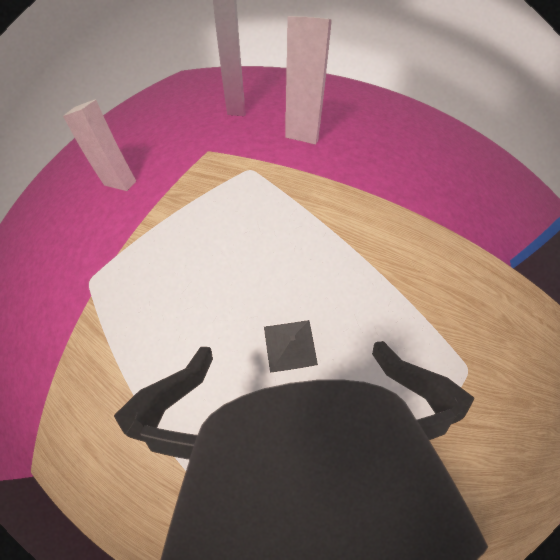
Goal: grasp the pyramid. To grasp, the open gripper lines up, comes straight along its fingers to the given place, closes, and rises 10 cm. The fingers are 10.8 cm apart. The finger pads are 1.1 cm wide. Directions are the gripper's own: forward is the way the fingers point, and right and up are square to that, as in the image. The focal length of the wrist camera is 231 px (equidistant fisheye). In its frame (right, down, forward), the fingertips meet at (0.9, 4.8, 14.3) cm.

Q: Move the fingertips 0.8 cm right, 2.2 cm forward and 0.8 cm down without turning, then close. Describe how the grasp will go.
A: The fingers miss it, and close on air.

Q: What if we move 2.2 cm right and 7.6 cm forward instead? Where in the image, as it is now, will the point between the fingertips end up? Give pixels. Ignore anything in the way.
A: (311, 310)

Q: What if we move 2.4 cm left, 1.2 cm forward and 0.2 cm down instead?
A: (257, 347)
